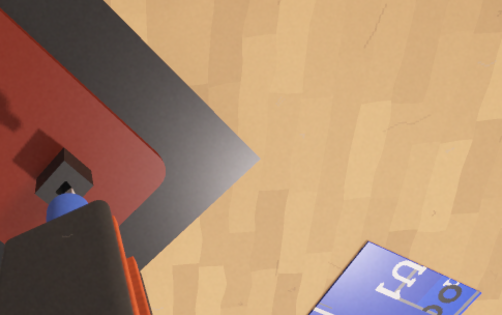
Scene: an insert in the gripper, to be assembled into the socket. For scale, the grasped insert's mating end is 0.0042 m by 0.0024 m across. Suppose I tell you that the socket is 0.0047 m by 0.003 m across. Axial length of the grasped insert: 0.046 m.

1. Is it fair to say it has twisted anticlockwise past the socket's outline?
No

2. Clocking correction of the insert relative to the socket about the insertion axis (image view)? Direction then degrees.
CCW 10.2 deg

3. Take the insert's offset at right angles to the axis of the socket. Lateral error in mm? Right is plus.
1.1 mm

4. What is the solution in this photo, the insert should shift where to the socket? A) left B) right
A

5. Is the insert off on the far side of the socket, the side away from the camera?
No

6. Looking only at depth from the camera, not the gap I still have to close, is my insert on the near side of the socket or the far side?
It's on the near side.
